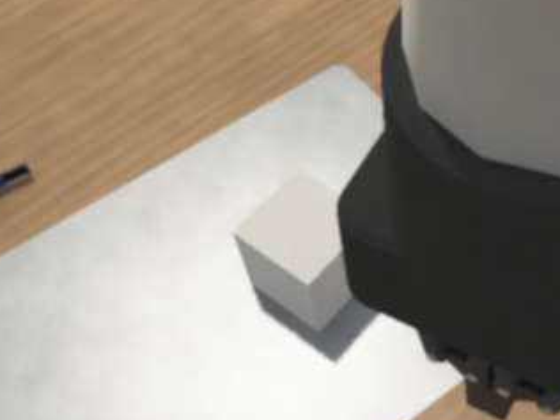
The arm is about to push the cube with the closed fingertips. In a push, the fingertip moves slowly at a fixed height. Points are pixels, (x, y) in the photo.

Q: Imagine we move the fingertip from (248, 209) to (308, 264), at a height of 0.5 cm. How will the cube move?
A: It slides along with almost no turn.
